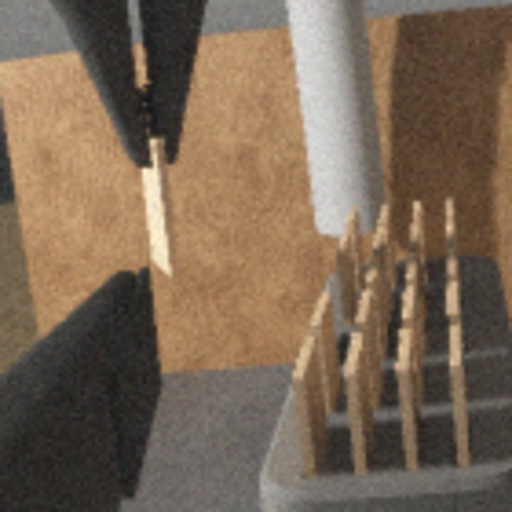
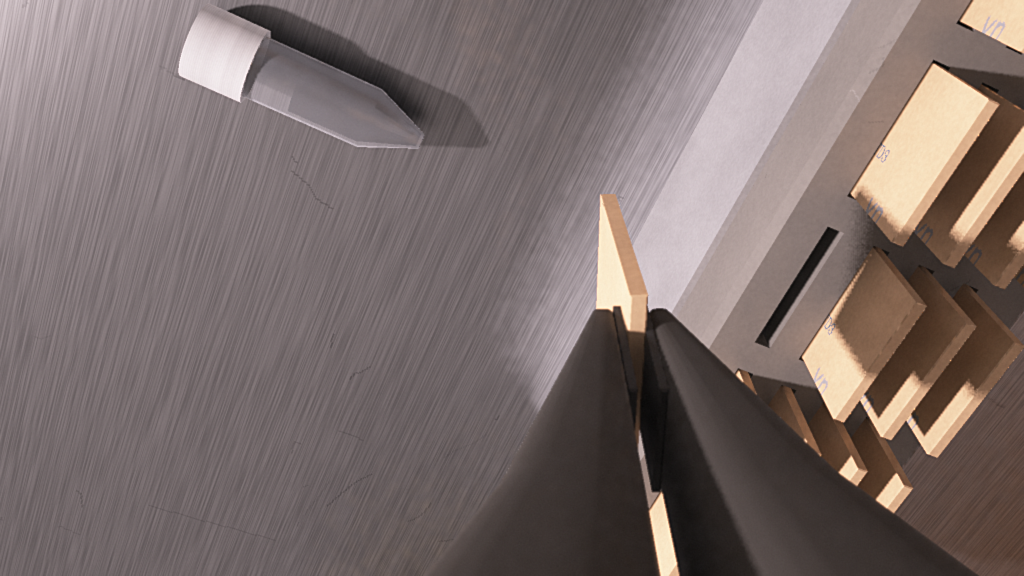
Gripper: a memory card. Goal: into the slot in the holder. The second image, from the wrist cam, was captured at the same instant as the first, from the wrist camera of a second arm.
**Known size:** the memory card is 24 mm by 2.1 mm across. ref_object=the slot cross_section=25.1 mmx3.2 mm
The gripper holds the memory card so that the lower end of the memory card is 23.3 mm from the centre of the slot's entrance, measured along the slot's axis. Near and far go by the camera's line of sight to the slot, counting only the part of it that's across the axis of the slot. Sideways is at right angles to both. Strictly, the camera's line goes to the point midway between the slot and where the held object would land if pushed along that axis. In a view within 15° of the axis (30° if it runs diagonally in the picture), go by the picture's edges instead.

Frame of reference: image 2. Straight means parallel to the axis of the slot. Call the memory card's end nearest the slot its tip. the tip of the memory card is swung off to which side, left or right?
left
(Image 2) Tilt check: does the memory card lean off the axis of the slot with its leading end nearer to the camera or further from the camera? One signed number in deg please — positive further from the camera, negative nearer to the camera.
0
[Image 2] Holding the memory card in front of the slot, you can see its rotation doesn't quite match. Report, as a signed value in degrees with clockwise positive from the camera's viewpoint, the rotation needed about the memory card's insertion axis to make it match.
+23 degrees
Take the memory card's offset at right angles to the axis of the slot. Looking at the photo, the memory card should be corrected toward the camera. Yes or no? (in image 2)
No
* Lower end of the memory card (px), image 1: (165, 268)
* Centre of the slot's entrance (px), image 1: (342, 348)
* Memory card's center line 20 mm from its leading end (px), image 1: (155, 186)
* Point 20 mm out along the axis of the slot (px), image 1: (333, 267)
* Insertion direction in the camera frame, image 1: [0.10, 0.97, 0.22]
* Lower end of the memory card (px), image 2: (604, 269)
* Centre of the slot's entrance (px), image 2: (797, 289)
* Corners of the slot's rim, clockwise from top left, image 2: (827, 226), (844, 233), (769, 348), (754, 342)
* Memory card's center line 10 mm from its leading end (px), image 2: (612, 300)
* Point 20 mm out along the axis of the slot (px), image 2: (830, 347)
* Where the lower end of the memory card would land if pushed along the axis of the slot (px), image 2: (593, 208)
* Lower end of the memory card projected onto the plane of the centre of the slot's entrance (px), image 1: (179, 361)
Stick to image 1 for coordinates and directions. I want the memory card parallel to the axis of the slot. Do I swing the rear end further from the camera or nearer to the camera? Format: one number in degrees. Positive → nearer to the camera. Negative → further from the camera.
1
